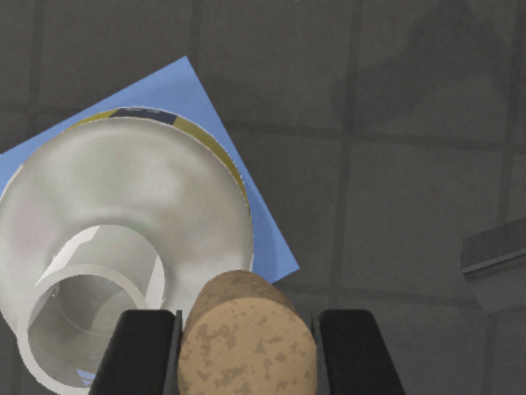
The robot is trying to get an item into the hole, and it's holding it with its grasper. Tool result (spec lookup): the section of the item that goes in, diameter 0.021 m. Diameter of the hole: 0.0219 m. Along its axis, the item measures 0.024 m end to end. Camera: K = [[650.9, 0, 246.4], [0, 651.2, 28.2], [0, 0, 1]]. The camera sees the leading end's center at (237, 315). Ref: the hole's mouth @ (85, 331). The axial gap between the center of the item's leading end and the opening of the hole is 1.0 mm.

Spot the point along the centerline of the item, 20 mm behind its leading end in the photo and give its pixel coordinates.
(246, 359)
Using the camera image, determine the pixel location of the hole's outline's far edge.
(73, 387)
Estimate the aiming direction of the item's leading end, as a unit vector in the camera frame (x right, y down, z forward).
[-0.09, 0.08, 0.99]
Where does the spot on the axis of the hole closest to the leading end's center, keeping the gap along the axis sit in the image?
(83, 333)
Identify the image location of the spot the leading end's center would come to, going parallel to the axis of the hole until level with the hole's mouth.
(237, 313)
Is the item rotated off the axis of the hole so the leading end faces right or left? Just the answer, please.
left
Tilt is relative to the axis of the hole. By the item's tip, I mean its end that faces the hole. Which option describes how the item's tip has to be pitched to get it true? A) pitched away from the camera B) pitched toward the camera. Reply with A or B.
B
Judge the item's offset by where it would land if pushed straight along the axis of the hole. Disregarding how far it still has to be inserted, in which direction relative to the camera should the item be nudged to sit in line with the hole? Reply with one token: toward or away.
away
